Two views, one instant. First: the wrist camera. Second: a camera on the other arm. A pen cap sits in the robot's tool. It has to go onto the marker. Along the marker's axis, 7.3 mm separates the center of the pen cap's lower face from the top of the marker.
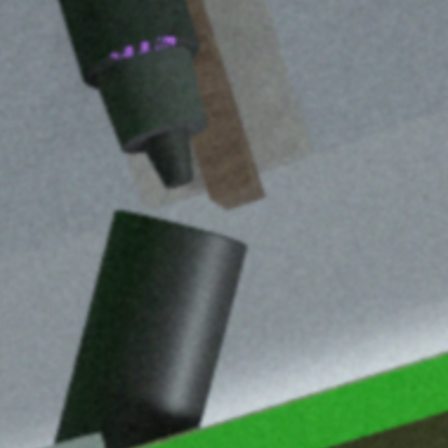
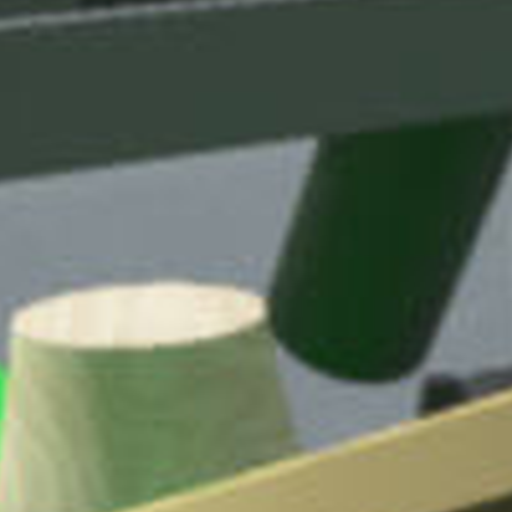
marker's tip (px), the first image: (179, 184)
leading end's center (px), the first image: (181, 227)
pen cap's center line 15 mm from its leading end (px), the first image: (150, 347)
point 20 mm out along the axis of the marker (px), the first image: (225, 330)
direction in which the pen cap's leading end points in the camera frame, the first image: [0.25, -0.97, -0.01]
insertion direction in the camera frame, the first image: [-0.30, -0.95, 0.08]
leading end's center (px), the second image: (346, 325)
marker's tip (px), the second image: (442, 379)
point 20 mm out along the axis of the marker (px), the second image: (437, 180)
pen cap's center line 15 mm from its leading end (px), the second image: (391, 206)
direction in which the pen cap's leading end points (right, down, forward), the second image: [-0.22, 0.72, 0.65]
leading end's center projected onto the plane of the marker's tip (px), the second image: (349, 398)
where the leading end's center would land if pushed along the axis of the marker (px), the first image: (164, 170)
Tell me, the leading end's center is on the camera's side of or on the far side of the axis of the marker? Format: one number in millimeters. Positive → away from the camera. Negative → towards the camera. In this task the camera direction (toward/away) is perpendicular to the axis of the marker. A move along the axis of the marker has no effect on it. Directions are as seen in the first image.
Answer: -11
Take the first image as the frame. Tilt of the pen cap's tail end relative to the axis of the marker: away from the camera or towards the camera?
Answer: away
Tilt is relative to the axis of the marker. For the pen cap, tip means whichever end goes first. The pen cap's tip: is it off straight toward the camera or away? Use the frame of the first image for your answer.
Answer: Toward, by 6°.
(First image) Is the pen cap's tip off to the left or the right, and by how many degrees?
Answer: The right, 32°
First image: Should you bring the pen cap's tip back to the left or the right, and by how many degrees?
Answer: The left, 32°
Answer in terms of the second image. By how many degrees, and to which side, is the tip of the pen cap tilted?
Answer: 18° to the left
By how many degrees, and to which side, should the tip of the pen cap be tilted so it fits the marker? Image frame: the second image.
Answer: 18° to the right
